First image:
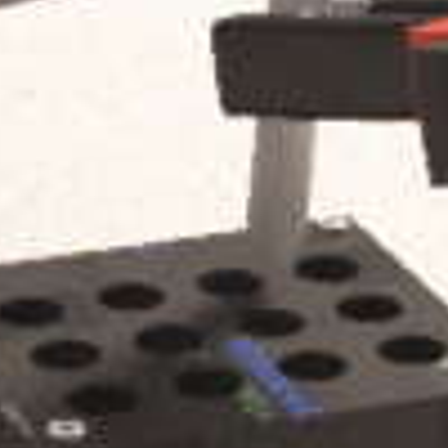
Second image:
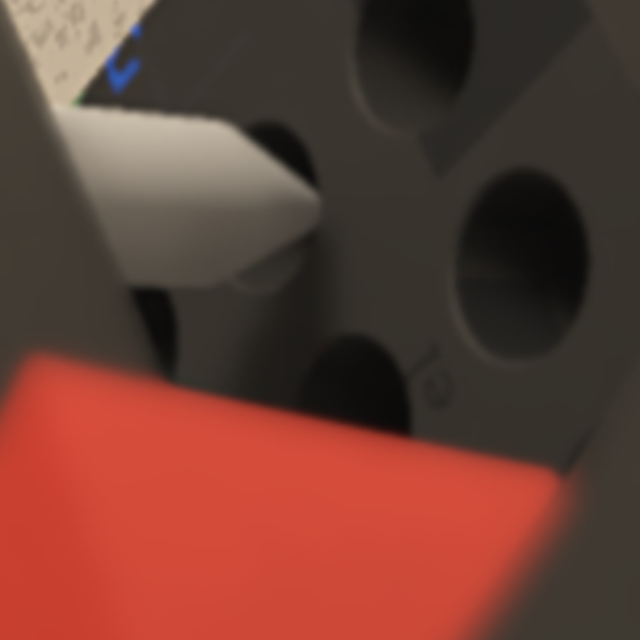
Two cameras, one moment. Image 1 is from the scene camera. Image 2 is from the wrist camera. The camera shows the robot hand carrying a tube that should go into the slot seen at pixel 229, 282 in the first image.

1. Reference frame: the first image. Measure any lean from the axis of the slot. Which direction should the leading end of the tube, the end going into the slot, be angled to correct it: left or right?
right
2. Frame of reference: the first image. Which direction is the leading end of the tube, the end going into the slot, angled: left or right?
left
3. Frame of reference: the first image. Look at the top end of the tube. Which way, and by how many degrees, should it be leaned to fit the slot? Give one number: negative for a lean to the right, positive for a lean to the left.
+4.0°
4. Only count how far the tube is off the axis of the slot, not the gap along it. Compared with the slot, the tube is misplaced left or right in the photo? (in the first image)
Right
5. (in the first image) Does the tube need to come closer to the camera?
No.
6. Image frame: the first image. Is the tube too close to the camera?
Yes.
